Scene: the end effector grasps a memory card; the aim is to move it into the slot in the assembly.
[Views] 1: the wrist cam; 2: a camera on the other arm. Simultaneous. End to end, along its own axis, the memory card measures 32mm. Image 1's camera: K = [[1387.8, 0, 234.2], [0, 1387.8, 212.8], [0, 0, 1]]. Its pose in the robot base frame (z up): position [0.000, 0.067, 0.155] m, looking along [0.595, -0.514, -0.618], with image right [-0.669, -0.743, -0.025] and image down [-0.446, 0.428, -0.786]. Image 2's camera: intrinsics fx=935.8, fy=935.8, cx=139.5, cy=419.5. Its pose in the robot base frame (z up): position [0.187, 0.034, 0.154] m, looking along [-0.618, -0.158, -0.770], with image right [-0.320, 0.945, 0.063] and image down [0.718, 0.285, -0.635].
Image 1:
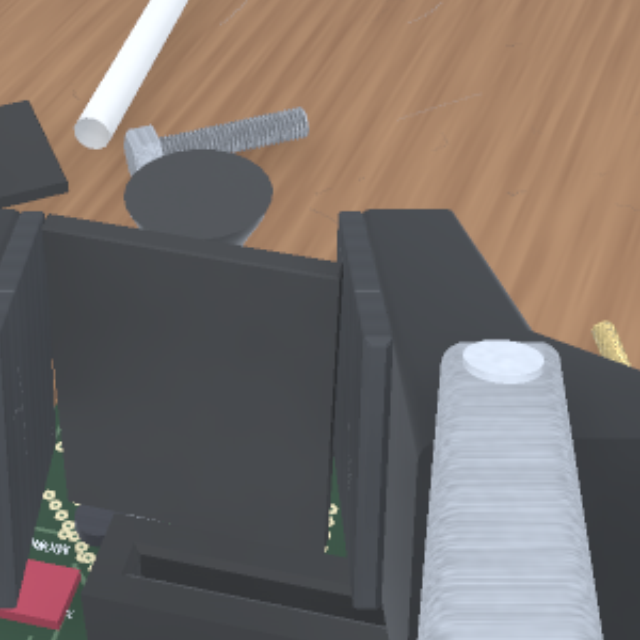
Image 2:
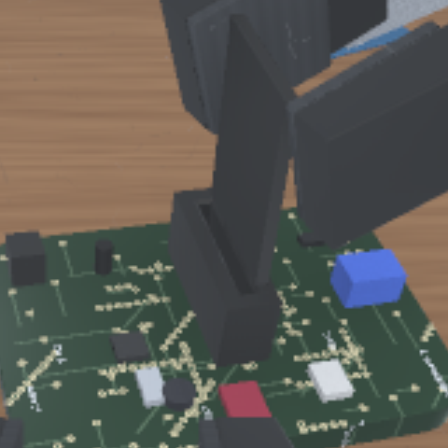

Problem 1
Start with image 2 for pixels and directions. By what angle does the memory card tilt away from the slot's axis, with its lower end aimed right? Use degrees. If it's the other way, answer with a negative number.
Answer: 2
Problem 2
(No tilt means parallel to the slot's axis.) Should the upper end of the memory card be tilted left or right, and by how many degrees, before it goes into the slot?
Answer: Right, 2 degrees
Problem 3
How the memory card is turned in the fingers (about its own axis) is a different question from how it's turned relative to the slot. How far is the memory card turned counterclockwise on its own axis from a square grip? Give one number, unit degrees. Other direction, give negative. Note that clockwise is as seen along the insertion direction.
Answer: -15
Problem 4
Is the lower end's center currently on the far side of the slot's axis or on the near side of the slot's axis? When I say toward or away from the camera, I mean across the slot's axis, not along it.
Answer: Near side
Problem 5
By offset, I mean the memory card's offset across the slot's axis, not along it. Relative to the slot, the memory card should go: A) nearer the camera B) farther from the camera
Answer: B
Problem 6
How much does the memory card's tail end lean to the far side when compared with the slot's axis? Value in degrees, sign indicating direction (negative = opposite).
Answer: 0
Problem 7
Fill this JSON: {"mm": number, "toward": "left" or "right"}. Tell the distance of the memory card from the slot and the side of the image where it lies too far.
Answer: {"mm": 2, "toward": "right"}
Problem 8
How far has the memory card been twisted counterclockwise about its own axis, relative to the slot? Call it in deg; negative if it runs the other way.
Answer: 0
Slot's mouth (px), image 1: (260, 584)
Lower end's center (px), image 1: (196, 521)
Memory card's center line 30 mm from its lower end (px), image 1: (190, 264)
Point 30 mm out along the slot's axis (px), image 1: (254, 349)
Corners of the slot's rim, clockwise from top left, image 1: (138, 549), (393, 599), (388, 622), (130, 570)
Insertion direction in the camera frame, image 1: [0.03, 0.79, 0.62]
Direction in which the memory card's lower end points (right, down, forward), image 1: [0.00, 0.80, 0.60]
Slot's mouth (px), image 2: (225, 244)
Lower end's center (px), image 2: (238, 237)
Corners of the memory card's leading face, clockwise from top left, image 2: (210, 194), (222, 193), (268, 284), (255, 286)
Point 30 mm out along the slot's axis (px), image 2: (252, 88)
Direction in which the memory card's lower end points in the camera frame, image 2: [-0.03, 0.65, 0.76]
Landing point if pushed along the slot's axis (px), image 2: (232, 267)
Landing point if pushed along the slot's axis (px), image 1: (199, 566)
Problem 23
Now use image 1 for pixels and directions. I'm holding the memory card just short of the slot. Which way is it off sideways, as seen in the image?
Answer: Left.
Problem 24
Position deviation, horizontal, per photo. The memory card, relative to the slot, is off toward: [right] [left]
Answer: Left
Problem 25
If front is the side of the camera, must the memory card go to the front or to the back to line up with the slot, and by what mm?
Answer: To the front, 2 mm.
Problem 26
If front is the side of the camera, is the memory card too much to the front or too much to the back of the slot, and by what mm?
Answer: Too much to the back, 2 mm.
